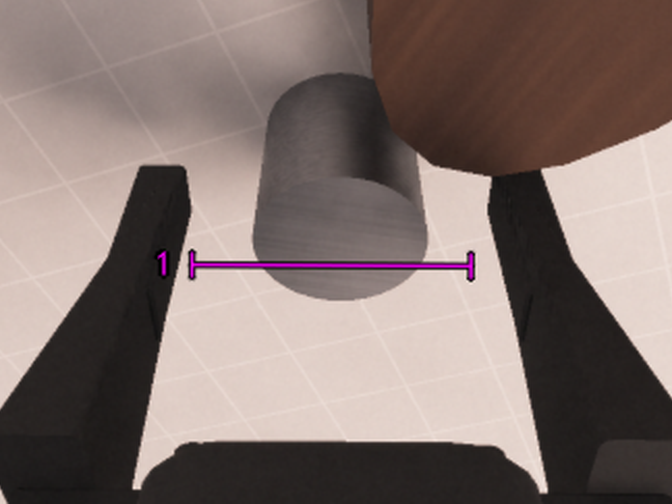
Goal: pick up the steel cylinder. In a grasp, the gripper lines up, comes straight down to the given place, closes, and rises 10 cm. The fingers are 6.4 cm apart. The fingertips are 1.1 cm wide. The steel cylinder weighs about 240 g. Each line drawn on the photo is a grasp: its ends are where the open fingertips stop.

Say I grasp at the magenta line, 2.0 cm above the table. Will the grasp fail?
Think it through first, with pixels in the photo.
Open fingertips: (192, 264) and (470, 266)
Way in: clear.
The fingers overlap it by 1.3 cm from their tips.
They meet a corner or a slope.
That's too steep for friction to hold.
Answer: Yes
